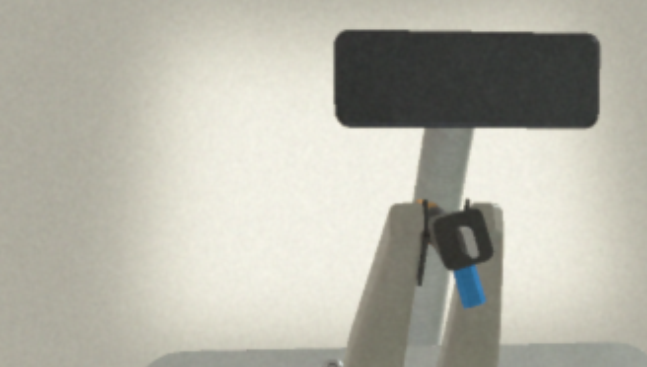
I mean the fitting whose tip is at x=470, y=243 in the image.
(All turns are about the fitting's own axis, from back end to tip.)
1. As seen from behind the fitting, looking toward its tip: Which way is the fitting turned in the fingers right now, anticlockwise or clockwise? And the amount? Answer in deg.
17° clockwise
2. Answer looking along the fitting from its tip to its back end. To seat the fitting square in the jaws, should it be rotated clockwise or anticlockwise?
clockwise
